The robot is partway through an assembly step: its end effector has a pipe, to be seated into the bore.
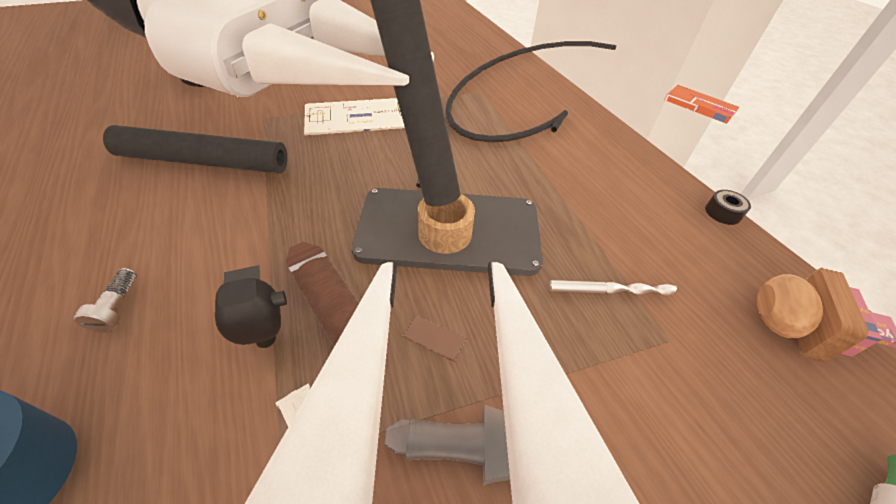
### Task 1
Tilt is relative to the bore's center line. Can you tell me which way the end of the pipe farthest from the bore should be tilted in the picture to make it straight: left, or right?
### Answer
Right
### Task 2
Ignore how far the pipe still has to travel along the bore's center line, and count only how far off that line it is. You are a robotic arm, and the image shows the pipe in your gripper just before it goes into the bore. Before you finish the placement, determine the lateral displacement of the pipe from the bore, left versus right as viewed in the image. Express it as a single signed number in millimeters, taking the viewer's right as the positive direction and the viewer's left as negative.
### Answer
-3 mm
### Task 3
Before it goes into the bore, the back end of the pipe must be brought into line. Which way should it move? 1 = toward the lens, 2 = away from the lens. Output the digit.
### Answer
1
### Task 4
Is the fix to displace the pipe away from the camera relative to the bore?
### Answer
No
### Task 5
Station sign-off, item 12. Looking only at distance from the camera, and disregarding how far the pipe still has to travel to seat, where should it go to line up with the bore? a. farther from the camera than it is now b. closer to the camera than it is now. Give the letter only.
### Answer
b
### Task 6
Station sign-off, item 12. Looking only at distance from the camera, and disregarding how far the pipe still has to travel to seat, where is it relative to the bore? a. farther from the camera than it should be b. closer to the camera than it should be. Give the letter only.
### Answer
a
